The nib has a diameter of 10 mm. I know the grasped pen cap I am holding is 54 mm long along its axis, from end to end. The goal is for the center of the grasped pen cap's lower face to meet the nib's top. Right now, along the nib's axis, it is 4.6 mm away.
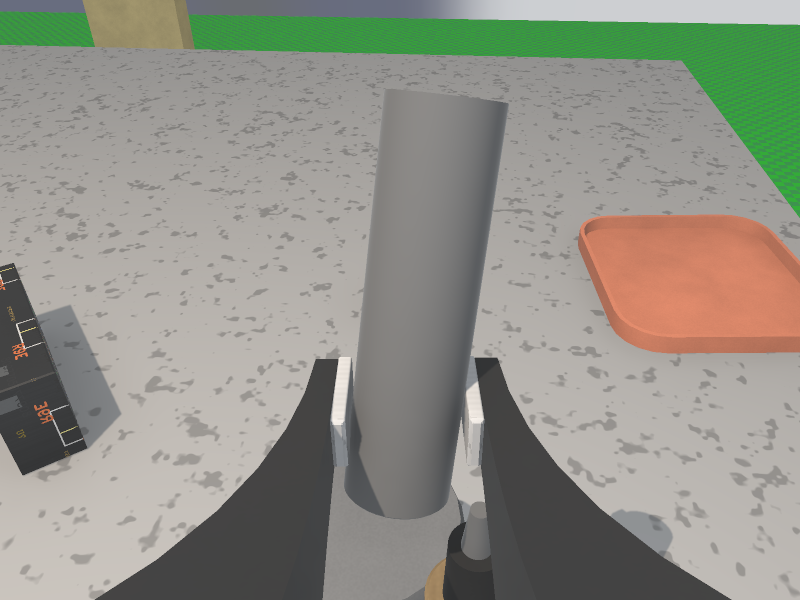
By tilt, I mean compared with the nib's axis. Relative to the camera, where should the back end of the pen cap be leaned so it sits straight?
Toward the camera
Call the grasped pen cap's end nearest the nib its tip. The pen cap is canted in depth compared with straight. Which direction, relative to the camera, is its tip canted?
Toward the camera
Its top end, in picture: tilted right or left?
right
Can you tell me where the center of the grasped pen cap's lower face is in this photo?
(396, 488)
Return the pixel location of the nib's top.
(480, 509)
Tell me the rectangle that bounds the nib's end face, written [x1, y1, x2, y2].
[470, 501, 490, 518]
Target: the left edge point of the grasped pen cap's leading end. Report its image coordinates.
(344, 481)
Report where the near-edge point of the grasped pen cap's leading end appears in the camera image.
(393, 520)
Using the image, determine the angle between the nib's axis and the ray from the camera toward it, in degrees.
37.1 deg
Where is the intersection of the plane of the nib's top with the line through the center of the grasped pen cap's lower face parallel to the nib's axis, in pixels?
(396, 509)
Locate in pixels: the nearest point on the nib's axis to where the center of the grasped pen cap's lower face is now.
(482, 489)
